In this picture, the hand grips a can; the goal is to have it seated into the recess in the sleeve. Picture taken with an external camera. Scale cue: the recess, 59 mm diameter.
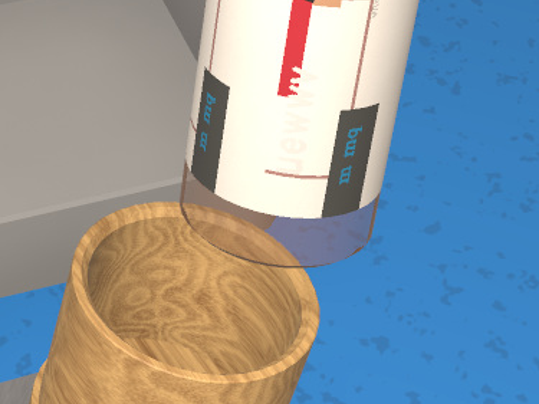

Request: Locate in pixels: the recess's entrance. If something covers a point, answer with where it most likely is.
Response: [196, 286]
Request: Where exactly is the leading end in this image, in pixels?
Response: [274, 217]
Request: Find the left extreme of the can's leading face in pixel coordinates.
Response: [187, 199]
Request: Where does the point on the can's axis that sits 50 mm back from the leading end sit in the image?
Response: [301, 55]
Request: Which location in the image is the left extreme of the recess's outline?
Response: [92, 250]
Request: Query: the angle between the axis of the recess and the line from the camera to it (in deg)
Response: 48 deg
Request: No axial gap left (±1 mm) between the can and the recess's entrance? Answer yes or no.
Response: No
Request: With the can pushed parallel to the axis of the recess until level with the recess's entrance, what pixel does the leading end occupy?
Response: [264, 247]
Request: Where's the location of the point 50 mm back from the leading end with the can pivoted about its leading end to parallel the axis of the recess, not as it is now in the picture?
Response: [324, 74]
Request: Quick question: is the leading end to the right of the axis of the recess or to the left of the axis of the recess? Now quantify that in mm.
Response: Right, 14.1 mm
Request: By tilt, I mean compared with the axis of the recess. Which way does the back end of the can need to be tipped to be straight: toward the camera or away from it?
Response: The back end needs to be tipped toward the camera.
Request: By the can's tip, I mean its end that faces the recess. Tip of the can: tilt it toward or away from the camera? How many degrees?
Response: Away, 8°
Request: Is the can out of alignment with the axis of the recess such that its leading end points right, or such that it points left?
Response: Right
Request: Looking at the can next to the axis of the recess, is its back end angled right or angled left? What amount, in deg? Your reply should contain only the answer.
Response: Left, 8 deg
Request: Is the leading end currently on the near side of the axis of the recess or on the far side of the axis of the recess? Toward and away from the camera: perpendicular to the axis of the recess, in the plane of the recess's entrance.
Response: Far side
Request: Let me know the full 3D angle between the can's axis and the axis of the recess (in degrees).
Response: 11 deg
